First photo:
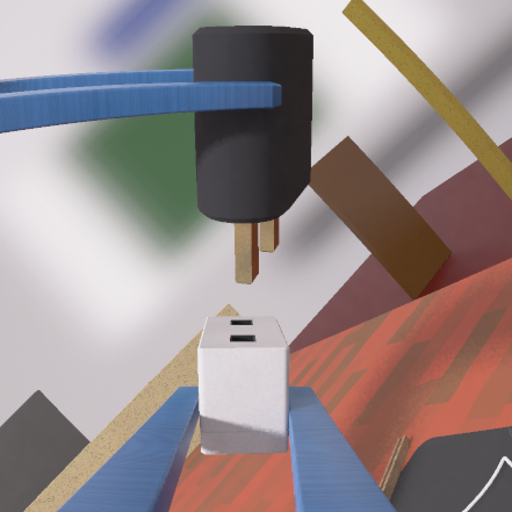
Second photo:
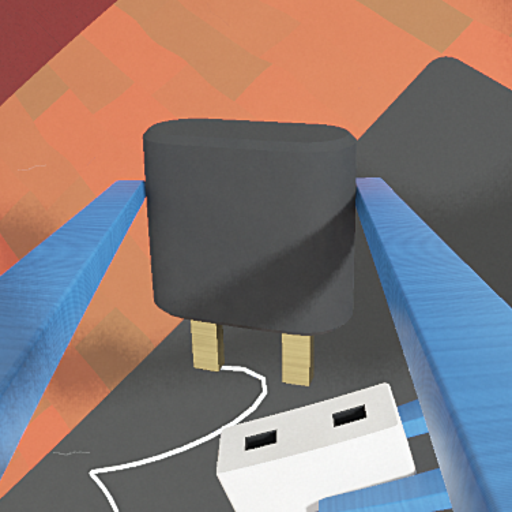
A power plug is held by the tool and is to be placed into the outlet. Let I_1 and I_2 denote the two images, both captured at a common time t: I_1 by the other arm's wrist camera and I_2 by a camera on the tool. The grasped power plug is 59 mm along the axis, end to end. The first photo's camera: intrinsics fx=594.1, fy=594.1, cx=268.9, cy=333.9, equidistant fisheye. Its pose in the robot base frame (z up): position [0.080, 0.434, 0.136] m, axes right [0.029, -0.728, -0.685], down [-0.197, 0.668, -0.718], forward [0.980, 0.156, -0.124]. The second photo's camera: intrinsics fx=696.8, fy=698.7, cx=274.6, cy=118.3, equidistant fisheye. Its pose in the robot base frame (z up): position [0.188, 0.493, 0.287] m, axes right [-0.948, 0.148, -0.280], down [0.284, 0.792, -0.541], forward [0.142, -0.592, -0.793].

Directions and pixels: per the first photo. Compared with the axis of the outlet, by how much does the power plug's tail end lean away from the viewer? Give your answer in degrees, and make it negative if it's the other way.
-18

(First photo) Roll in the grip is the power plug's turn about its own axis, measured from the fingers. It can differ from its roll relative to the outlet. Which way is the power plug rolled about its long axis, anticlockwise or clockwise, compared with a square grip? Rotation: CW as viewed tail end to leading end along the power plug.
clockwise

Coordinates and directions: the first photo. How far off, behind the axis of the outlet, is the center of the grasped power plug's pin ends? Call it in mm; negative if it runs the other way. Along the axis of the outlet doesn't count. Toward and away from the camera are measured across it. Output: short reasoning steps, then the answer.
The first photo: leading end at (259, 263), outlet at (242, 329)
The second photo: leading end at (252, 374), outlet at (304, 428)
Let g be the gap along the axis, d the offset away from the first photo's camera, and s the offset to the right in the first photo
s ≈ 4.3 mm
In the first photo it looks 17.0 mm out along the axis: 0.98 g + 0.18 d = 17.0
In the second photo it looks -6.6 mm across the axis (right is positive): -0.98 d + 0.21 s = -6.6
Solving: g = 15.9 mm, d = 7.7 mm
Final answer: 7.7

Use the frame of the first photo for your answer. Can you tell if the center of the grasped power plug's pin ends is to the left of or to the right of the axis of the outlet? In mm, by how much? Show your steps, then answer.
Leading end at (259, 263), outlet at (242, 329)
Gap along the axis ≈ 15.9 mm
Pushed straight in, it lands at (259, 324)
Its miss has a component of 17.0 px to the right
Scale that way ≈ 3.96 px/mm
Offset = 17.0 / 3.96 = 4.3 mm
Final answer: 4.3 mm right

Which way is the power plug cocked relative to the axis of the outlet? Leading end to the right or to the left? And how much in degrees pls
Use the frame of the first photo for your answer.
0°

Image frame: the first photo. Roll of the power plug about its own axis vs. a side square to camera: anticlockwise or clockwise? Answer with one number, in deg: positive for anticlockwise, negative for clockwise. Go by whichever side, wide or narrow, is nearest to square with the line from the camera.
-15

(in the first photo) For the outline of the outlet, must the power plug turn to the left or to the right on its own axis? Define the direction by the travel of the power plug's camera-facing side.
right

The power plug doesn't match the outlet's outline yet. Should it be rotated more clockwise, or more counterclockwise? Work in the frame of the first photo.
It should be rotated more counterclockwise.
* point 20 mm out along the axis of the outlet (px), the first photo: (241, 248)
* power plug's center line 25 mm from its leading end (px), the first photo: (258, 167)
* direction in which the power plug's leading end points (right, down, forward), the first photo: [0.00, 0.88, 0.48]
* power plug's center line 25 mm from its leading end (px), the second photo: (250, 278)
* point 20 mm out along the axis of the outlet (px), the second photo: (278, 361)
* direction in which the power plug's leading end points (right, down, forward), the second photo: [0.01, 0.98, 0.19]
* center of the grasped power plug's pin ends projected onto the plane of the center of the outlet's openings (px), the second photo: (274, 425)
